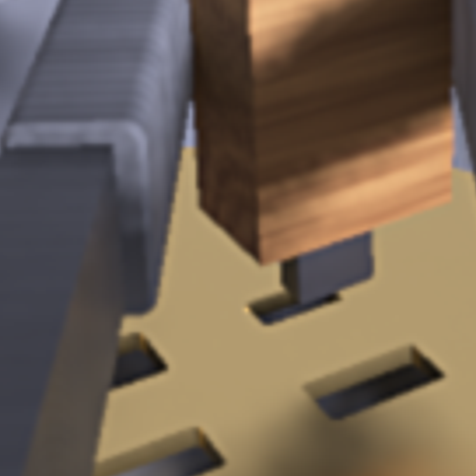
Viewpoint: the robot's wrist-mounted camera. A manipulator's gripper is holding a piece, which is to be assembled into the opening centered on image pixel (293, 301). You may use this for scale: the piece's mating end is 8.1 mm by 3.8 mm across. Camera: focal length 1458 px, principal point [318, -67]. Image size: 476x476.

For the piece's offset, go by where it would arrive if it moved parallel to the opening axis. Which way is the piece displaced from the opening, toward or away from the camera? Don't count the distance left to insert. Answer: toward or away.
toward

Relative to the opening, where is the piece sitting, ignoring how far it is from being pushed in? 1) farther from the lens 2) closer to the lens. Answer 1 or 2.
2

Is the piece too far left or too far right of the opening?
right

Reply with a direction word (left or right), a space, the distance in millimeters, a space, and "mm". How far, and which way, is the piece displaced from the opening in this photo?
right 3 mm

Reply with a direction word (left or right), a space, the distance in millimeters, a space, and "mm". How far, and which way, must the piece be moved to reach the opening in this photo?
left 3 mm

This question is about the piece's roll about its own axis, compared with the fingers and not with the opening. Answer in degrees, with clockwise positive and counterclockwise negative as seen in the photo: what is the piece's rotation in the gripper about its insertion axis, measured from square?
-30.8°
